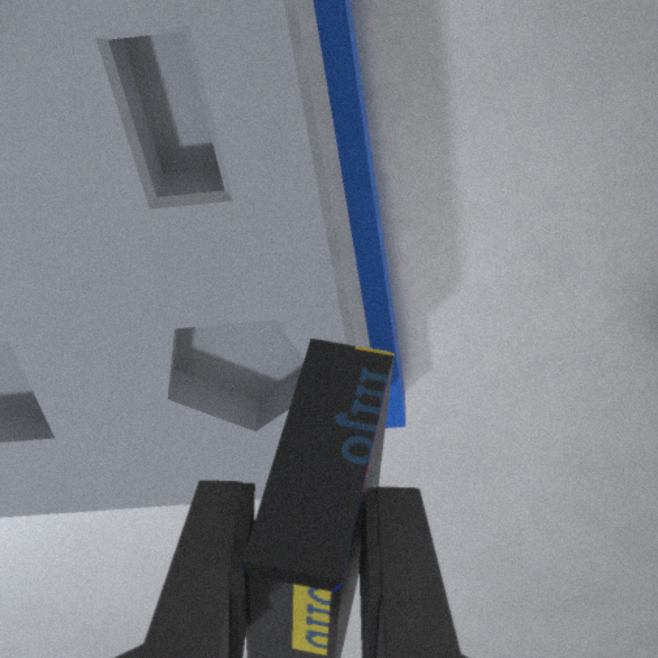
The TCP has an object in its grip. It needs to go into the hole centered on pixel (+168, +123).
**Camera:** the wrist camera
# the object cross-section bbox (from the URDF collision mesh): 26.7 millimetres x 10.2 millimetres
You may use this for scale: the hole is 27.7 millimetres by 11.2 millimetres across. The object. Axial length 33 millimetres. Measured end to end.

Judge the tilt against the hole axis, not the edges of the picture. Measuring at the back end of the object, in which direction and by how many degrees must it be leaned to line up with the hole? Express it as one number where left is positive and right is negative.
-9.4°
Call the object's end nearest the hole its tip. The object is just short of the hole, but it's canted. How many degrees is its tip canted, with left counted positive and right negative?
-9.4°
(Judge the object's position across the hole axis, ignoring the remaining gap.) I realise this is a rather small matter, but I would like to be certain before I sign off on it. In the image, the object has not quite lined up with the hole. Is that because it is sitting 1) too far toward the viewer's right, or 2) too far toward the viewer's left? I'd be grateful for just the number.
1
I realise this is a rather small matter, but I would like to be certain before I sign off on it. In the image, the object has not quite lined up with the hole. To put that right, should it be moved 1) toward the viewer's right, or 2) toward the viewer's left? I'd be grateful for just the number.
2
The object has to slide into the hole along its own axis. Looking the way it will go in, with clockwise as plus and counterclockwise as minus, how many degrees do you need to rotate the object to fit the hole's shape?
-10.7°
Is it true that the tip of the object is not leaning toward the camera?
No
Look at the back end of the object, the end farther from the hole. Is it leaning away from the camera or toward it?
Away
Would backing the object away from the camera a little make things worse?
Yes
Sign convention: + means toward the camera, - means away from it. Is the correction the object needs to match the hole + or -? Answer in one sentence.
The correction is +.
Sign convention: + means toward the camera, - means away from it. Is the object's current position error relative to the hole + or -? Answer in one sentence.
The error is -.
